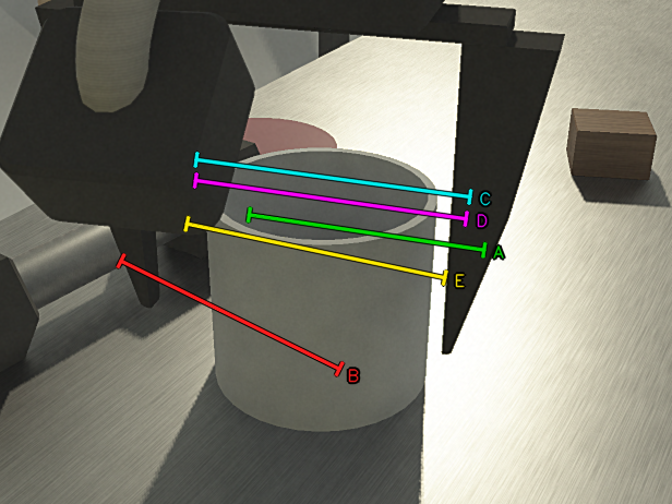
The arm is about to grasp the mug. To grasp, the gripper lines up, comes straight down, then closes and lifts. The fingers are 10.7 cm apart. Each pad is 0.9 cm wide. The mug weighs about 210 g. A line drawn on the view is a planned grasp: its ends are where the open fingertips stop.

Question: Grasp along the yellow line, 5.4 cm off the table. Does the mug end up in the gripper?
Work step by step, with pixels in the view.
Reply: Open fingertips: (186, 223) and (444, 277)
Way in: clear.
The fingers overlap it by 2.3 cm from their tips.
Width at the pads: 8.3 cm
Once gripped, the pads press on it head-on.
Weight: about 210 g
Center of mass: (317, 290), 0.8 cm horizontally from the middle of where it's gripped
The pads can hold that.
Answer: Yes.
